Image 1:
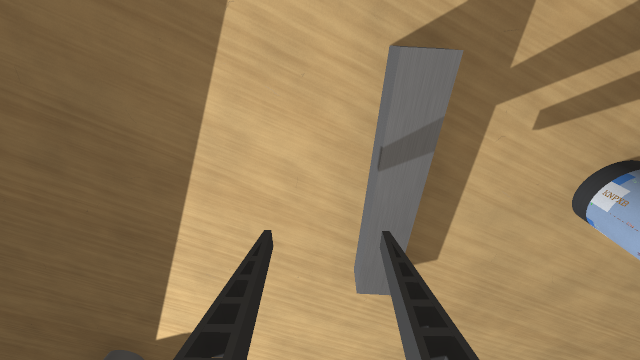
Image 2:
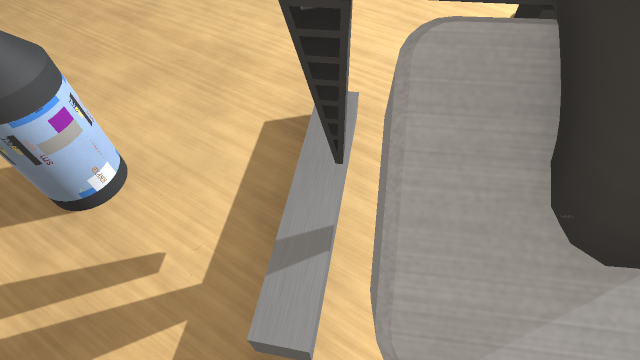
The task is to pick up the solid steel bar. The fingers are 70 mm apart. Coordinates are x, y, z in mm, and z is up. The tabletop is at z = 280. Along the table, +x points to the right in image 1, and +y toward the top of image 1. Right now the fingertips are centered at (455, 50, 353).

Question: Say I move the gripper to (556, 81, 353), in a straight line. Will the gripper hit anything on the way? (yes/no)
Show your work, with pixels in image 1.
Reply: Path of the gripper's tip: (326, 238) to (501, 200)
Height above the table: 73 mm to 73 mm
Nothing is in the way.
Answer: no
